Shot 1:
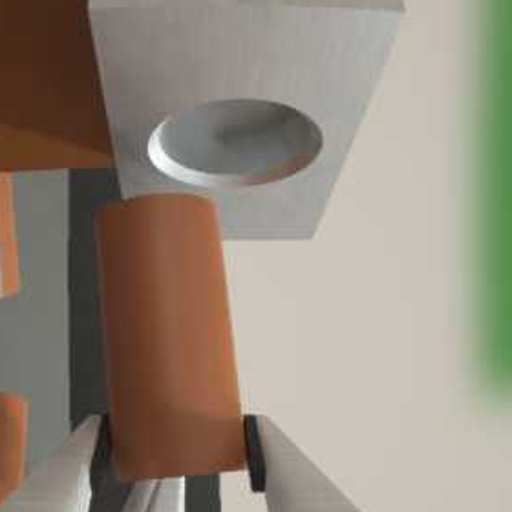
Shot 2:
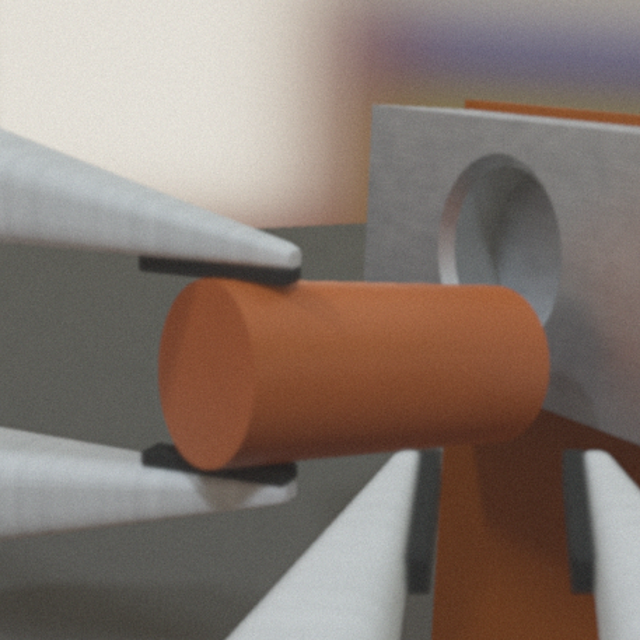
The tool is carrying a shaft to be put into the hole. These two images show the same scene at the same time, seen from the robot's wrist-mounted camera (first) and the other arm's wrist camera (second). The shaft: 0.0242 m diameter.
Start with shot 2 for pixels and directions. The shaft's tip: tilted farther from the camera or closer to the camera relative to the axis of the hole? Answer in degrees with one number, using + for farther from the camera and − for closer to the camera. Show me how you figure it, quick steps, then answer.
If it were straight, the shaft would be seen about 52° from end-on
It's seen about 47° from end-on
Its back end leans 52 - 47 = 5° closer to the camera, so its tip points farther from the camera
Answer: 5

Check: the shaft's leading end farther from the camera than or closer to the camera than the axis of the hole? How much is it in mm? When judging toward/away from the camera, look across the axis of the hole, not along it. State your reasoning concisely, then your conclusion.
Shot 2: tip at (494,363), hole at (496,253)
Shot 1: tip at (156,217), hole at (235,148)
Let g be the gap along the axis, d the offset away from shot 2's camera, and s the offset downward in shot 2
s ≈ 17.5 mm
In shot 2 it looks 1.0 mm out along the axis: 0.78 g + 0.62 d - 0.03 s = 1.0
In shot 1 it looks 12.6 mm out along the axis: 0.86 g - 0.51 d + 0.07 s = 12.6
Solving: g = 8.4 mm, d = -8.1 mm
Answer: 8.1 mm closer

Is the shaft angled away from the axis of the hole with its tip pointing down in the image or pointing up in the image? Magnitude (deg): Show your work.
Tip at (494,363)
50 mm back along its center line: (204,374)
If it were straight, that would be at (190,396)
The difference has a component of 22.7 px up in the image
At about 7.79 px/mm, that's 22.7 / 7.79 = 2.9 mm
Its back end leans asin(2.9 / 50) = 3° that way, so its tip points down in the image
Answer: 3 degrees down
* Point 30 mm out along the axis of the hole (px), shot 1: (244,300)
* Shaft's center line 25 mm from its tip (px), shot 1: (168,342)
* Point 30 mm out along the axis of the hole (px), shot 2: (338,259)
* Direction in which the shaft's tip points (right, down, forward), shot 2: [0.73, -0.01, 0.69]
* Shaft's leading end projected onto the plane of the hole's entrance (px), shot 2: (535,359)
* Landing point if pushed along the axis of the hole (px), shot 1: (156,179)

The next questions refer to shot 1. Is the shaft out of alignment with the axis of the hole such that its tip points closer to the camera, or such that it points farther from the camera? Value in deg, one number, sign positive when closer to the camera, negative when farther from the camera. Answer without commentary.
4

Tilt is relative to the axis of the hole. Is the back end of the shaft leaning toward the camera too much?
No

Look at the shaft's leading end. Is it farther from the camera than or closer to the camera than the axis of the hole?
Farther

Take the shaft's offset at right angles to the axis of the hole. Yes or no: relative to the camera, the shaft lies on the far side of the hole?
Yes

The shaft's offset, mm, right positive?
-15.5 mm

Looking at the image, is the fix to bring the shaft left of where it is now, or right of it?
The fix is to bring it right.
